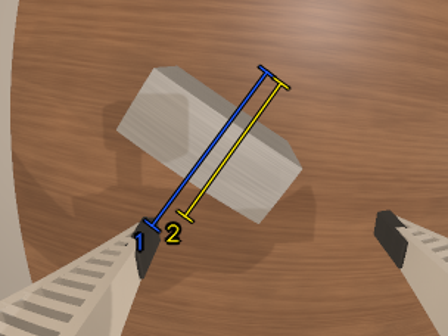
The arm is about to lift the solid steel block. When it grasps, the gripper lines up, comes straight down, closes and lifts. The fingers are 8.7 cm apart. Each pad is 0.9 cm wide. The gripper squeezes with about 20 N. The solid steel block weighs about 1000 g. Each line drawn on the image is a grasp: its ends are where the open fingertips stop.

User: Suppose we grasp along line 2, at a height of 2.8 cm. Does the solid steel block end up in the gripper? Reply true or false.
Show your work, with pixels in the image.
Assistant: Open fingertips: [185, 216] and [280, 83]
Way in: clear.
The fingers overlap it by 2.1 cm from their tips.
Width at the pads: 3.3 cm
Once gripped, the pads press on it head-on.
Weight: about 1000 g
Center of mass: [212, 137], 1.2 cm horizontally from the middle of where it's gripped
The pads can hold that.
Answer: true
